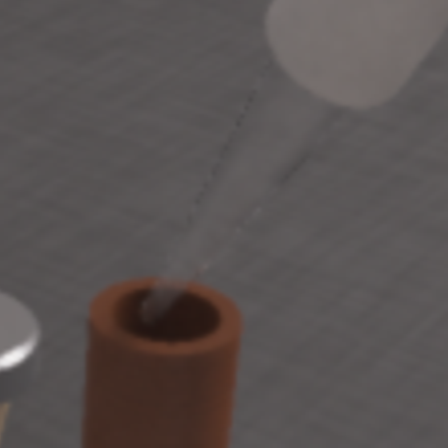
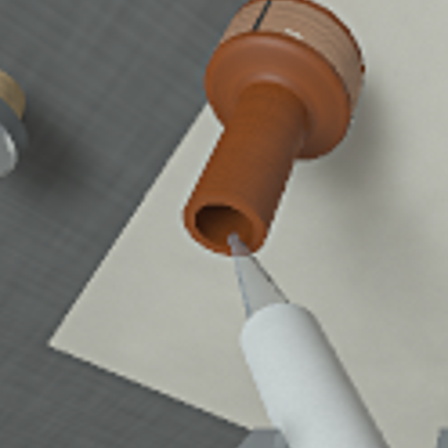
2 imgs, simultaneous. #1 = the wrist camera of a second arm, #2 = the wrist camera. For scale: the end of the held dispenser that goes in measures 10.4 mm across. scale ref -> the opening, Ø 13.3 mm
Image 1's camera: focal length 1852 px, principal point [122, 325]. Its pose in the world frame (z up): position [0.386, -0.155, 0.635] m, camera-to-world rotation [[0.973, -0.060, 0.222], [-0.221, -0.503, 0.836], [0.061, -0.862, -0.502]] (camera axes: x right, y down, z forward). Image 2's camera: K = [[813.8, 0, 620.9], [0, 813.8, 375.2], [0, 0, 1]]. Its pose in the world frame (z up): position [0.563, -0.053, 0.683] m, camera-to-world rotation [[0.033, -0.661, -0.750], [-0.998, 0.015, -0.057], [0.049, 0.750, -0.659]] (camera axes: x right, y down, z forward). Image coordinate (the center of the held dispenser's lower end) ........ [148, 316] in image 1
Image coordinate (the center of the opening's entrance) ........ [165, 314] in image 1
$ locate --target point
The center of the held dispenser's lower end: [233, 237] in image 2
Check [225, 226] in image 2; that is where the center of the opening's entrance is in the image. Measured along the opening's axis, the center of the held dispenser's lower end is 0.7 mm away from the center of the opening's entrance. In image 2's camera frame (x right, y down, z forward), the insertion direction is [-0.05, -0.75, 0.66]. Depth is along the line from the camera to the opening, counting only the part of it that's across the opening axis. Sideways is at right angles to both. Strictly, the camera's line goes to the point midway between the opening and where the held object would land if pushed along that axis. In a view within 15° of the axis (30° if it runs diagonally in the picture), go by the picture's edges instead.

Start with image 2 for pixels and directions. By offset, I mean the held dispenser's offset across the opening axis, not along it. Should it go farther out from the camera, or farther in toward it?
Farther in toward the camera, 1.4 mm.
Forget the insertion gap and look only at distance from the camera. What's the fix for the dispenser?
Move it toward the camera.
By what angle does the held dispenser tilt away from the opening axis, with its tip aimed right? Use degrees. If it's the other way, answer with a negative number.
-16.5
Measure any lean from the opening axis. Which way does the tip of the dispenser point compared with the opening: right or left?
Left
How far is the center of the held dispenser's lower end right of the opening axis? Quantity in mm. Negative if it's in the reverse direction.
2.5
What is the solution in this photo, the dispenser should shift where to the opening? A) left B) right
A
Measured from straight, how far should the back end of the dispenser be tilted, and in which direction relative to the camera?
26.2°, away from the camera
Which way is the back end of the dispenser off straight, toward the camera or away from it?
Toward the camera, by 26.2°.
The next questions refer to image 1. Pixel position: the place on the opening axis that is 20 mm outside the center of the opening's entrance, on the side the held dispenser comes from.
[178, 162]
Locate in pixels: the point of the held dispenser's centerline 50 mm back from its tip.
[334, 47]
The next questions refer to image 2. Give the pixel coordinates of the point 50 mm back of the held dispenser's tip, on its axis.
[281, 336]
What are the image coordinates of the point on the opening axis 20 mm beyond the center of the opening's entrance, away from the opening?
[200, 284]
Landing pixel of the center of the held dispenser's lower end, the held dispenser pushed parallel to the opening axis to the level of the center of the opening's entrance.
[234, 235]
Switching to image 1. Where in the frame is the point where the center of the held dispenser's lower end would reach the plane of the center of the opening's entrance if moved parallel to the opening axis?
[147, 321]
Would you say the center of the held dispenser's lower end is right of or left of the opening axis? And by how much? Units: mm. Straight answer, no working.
Left, 2.1 mm
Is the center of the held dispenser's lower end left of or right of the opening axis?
Left
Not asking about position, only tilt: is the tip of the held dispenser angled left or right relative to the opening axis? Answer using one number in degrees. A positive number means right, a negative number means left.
-18.8
